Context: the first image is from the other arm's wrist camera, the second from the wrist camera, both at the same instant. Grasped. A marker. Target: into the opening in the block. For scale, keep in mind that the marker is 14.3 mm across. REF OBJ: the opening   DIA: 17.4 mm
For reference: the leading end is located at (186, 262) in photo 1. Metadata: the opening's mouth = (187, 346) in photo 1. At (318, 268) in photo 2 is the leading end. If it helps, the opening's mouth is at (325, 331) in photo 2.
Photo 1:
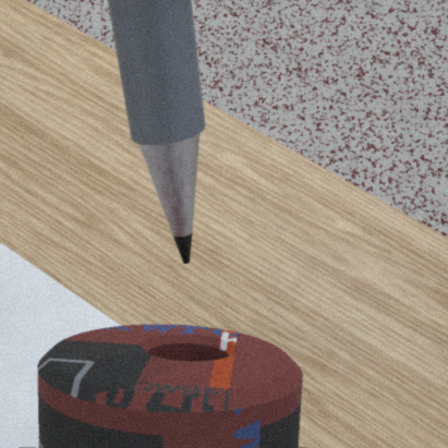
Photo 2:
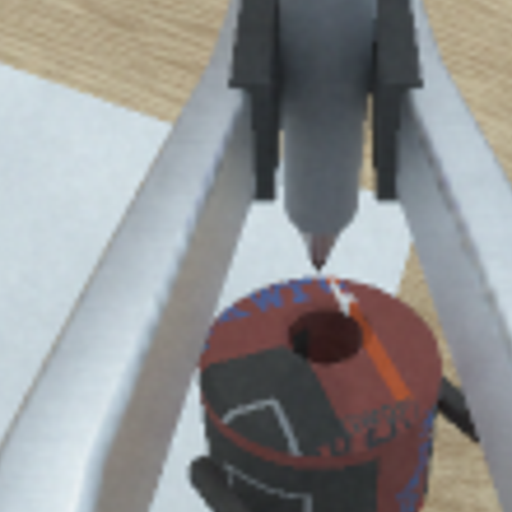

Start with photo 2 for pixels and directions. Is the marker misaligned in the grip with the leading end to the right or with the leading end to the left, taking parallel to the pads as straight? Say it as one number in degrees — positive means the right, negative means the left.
-1

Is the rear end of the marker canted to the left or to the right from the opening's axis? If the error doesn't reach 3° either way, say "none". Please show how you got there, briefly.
Leading end at (318, 268)
50 mm back along its center line: (323, 140)
If it were straight, that would be at (317, 68)
The difference has a component of 5.5 px to the right
At about 5.59 px/mm, that's 5.5 / 5.59 = 1.0 mm
Its rear end leans asin(1.0 / 50) = 1° that way, so its leading end points to the left
Answer: none

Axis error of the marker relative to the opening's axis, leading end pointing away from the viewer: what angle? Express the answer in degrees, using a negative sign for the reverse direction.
21
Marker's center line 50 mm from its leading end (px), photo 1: (151, 13)
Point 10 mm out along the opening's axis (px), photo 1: (189, 301)
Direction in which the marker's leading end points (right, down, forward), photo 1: [0.19, 0.85, 0.49]
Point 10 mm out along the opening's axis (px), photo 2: (325, 299)
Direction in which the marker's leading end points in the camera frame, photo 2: [-0.02, 0.62, 0.78]
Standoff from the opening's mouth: 18.0 mm
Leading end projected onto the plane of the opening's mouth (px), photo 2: (318, 327)
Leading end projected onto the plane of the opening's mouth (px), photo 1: (184, 344)

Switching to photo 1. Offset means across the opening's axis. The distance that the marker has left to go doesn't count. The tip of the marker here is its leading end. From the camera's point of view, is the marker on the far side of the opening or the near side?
The far side

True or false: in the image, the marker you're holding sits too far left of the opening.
True

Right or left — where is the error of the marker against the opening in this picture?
Left
